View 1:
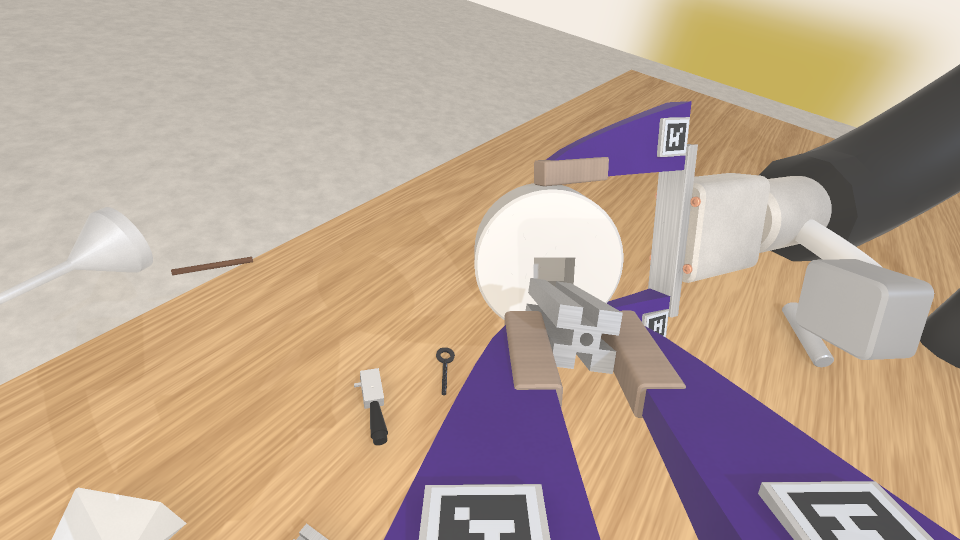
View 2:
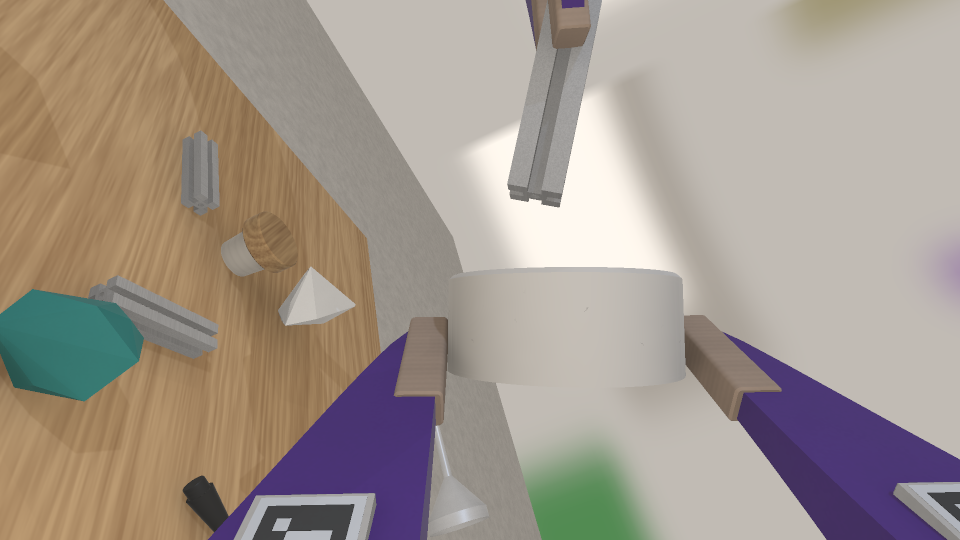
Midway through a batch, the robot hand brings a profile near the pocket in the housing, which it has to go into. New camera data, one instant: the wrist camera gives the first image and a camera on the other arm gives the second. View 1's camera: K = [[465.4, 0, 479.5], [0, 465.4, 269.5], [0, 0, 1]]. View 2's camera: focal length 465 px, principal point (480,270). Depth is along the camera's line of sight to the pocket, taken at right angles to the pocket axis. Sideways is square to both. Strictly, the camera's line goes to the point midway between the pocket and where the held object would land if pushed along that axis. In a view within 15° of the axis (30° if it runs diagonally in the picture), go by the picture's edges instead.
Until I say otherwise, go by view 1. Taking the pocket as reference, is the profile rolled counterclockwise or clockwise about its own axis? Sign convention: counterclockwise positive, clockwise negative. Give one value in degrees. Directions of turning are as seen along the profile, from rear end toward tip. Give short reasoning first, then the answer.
Across its tip, its midline runs from (544,321) to (550,280)
Matched to the pocket, that would run from (547,321) to (548,280)
So it's rolled about 8° clockwise
So: -8
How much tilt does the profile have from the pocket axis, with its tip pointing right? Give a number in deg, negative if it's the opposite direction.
-5
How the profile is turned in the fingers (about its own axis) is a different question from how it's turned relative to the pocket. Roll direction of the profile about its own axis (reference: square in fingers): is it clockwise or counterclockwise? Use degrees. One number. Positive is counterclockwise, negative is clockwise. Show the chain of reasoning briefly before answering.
Across its tip, its midline runs from (544,321) to (550,280)
Square in the fingers, that would run from (547,321) to (548,280)
So it's rolled about 8° clockwise
So: -8
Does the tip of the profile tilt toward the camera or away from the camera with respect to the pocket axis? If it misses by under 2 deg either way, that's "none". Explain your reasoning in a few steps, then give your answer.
Tip at (547,300)
50 mm back along its center line: (578,331)
If it were straight, that would be at (576,369)
The difference has a component of 32.5 px toward the camera
At about 3.47 px/mm, that's 32.5 / 3.47 = 9.4 mm
Its rear end leans asin(9.4 / 50) = 11° that way, so its tip points away from the camera
So: Away
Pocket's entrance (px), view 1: (553,277)
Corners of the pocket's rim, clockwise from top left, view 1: (534,257), (575,257), (572,296), (532,296)
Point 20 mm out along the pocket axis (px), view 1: (562,294)
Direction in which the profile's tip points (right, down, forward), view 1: [-0.01, -0.09, 1.00]
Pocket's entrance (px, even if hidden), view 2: (542,276)
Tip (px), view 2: (534,196)
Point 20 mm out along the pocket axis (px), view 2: (542,203)
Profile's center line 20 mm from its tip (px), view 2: (548,130)
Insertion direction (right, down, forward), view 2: [-0.01, 1.00, -0.09]
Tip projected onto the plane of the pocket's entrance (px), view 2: (535,278)
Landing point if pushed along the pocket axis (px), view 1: (539,280)
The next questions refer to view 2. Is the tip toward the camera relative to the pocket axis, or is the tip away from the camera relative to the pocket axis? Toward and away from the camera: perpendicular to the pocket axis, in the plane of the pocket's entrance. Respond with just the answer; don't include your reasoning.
Away
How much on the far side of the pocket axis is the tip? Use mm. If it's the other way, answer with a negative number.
5.7
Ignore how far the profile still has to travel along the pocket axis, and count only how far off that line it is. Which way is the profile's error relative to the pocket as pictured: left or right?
Left
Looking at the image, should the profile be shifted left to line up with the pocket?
No
